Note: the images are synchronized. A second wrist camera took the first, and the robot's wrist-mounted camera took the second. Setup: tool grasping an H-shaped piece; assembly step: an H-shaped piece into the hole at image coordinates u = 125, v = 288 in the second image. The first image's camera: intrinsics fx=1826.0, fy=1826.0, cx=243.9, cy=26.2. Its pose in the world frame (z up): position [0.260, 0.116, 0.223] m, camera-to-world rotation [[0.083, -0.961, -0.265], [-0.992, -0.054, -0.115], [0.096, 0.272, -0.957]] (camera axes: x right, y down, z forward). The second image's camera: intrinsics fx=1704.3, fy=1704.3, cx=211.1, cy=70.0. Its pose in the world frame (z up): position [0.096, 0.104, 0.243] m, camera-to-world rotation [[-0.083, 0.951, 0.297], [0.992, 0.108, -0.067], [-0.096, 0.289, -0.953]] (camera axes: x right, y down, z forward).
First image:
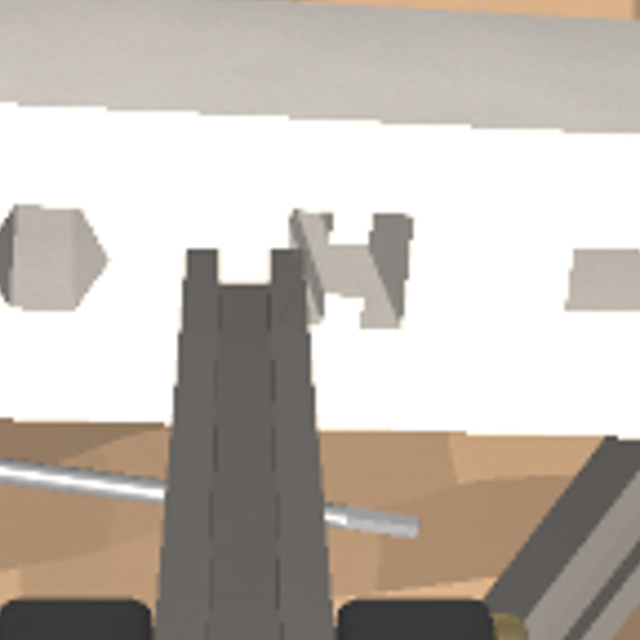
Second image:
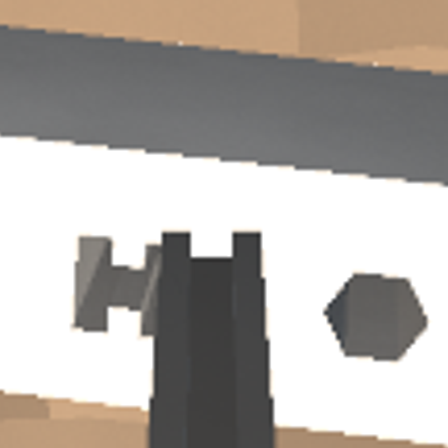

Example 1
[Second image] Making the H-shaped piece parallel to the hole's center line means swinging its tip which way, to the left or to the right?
right

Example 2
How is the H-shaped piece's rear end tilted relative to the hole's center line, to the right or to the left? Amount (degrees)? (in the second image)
6° right

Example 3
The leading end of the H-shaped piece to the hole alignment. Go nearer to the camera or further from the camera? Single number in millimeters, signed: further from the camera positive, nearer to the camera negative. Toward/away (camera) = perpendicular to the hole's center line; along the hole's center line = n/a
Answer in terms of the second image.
5.6

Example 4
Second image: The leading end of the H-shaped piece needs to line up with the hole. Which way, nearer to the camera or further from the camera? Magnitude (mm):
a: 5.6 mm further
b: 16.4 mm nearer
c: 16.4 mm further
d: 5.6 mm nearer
a

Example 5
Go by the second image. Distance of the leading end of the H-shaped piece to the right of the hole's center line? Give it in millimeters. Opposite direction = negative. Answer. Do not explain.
9.8

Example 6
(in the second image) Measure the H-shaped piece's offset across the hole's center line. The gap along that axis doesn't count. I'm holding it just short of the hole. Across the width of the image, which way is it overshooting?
To the right.
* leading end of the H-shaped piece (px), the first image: (244, 304)
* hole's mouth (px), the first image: (346, 270)
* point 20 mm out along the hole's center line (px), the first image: (378, 355)
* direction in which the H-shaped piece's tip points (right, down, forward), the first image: [0.00, -0.26, 0.97]
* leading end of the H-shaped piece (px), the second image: (211, 275)
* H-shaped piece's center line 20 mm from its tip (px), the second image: (211, 349)
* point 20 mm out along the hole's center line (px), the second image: (100, 359)
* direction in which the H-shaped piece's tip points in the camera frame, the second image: [0.00, -0.30, 0.95]
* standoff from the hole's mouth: 1.4 mm
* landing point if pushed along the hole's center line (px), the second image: (212, 271)
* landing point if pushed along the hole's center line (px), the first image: (243, 298)
